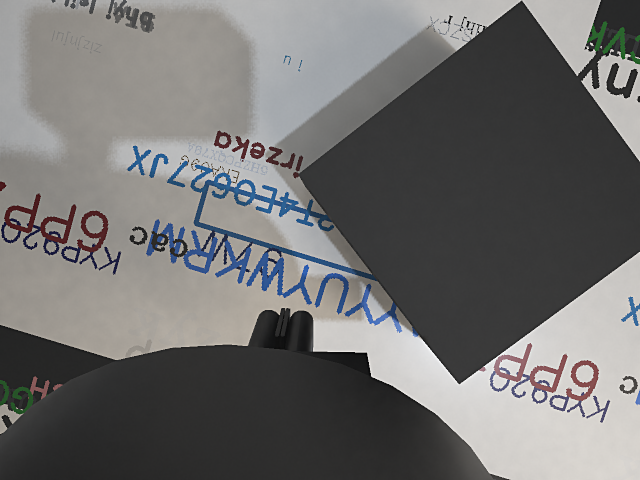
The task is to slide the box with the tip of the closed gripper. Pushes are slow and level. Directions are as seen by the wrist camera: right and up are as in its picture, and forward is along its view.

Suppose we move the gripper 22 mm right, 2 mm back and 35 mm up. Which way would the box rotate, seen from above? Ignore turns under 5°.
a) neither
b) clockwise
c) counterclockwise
b
